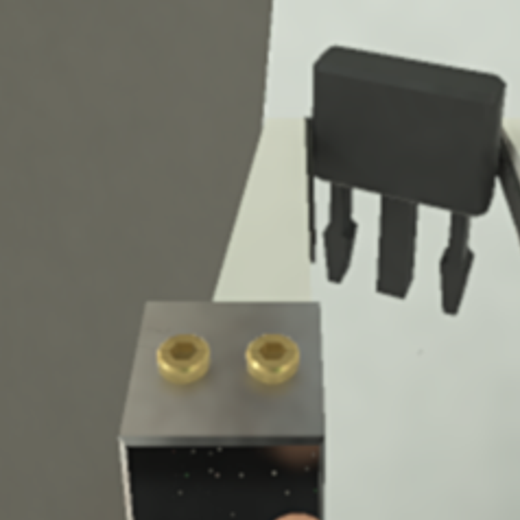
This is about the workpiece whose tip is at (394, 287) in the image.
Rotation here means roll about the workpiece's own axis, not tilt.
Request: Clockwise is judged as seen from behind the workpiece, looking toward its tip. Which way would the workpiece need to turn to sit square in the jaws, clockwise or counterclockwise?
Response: counterclockwise

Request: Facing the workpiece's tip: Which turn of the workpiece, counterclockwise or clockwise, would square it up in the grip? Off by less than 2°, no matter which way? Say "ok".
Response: clockwise

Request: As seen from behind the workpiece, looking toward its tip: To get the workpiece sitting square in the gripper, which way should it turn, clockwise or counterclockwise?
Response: counterclockwise
